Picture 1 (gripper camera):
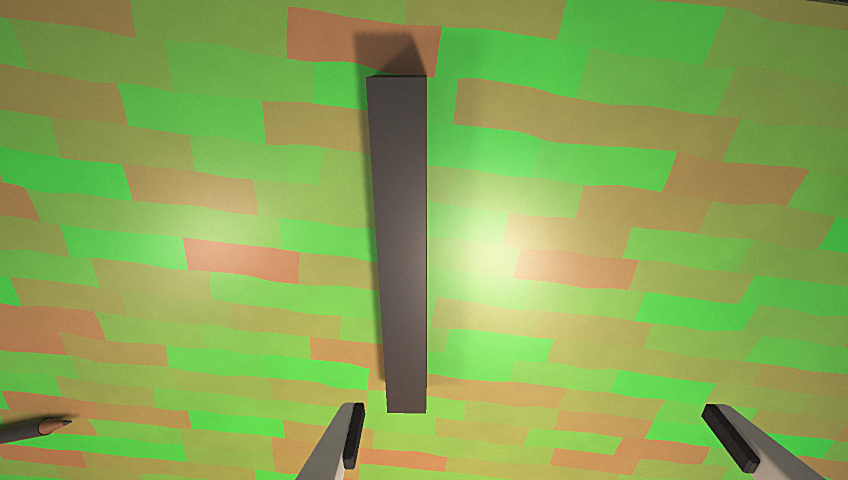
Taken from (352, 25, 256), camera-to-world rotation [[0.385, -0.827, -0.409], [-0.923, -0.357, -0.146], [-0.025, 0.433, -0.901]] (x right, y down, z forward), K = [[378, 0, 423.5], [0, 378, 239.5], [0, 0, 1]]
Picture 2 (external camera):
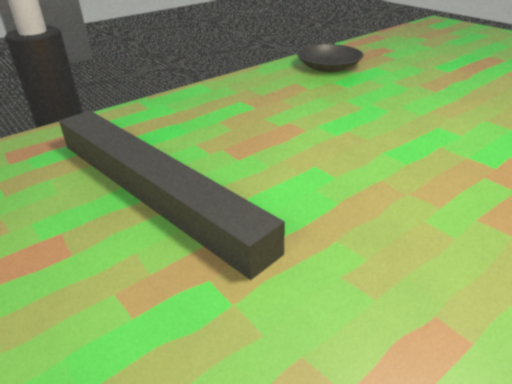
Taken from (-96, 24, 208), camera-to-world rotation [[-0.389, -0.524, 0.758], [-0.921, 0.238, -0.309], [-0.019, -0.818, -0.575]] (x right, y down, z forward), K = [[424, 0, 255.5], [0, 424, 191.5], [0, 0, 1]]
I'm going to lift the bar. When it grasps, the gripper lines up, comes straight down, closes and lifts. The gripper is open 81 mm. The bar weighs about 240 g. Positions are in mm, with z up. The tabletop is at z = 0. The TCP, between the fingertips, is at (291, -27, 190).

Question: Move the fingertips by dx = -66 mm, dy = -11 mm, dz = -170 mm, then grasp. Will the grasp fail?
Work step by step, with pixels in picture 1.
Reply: Open fingertips: (389, 276) and (501, 275)
Their height above the table: 20 mm
Way in: a finger hits the bar at (385, 285).
Answer: Yes

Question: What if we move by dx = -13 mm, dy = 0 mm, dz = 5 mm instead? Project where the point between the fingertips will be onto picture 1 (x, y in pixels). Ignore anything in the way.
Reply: (508, 461)

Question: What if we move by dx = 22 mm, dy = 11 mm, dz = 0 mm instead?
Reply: (538, 328)

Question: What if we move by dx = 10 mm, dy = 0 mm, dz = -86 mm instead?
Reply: (498, 229)
